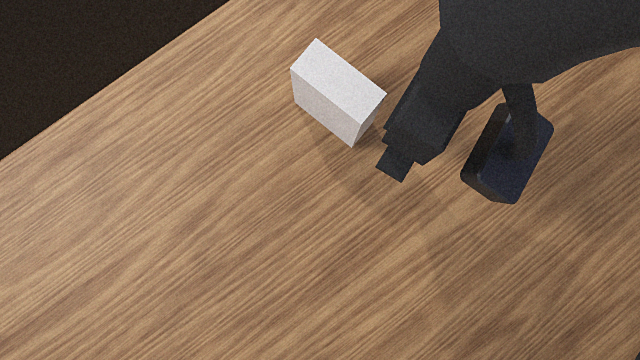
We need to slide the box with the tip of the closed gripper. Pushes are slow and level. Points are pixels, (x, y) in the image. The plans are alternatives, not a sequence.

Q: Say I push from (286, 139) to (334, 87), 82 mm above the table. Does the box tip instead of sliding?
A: Yes

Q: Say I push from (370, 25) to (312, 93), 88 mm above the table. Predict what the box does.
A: It starts to tip over.
